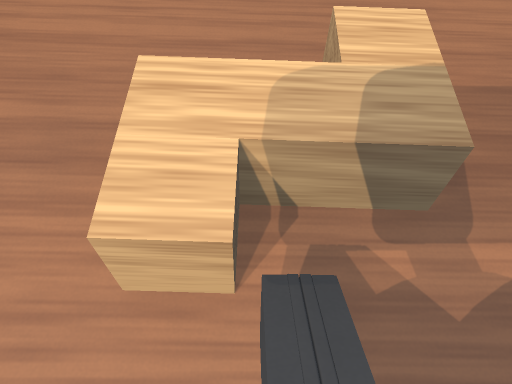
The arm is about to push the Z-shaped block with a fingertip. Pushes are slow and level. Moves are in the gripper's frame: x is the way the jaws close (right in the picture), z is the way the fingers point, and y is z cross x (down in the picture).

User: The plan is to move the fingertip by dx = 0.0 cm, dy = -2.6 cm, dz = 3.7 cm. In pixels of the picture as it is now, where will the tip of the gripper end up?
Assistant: (287, 130)

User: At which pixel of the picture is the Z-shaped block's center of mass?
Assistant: (288, 135)

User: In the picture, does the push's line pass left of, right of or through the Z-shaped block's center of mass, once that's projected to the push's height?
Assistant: Through it

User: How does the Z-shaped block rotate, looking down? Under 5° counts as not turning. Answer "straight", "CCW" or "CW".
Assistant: straight
